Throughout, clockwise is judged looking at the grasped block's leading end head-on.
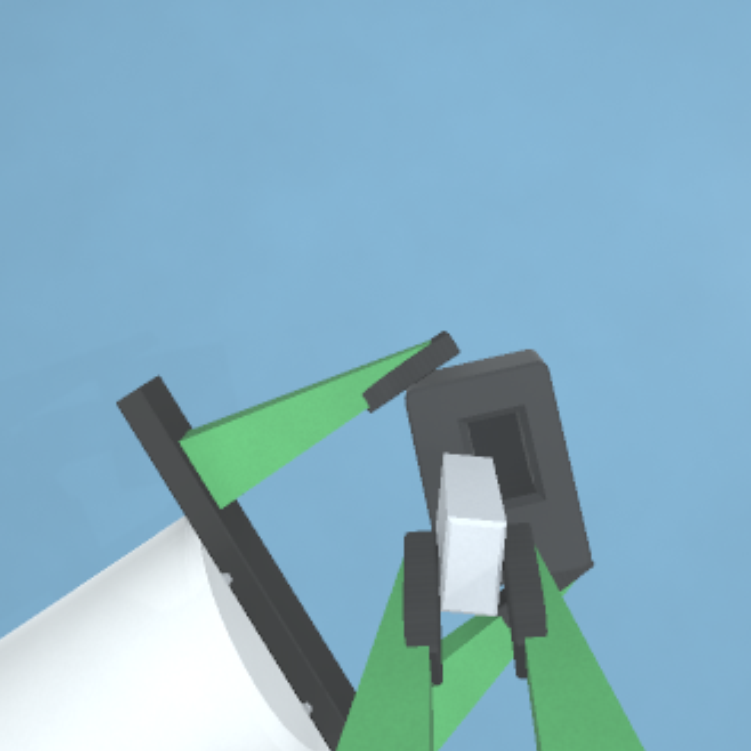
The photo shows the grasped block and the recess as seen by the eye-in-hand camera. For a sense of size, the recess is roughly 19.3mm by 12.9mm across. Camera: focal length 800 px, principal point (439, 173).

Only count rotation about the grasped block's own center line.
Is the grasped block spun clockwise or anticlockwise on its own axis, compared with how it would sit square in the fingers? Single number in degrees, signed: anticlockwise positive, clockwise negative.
+10
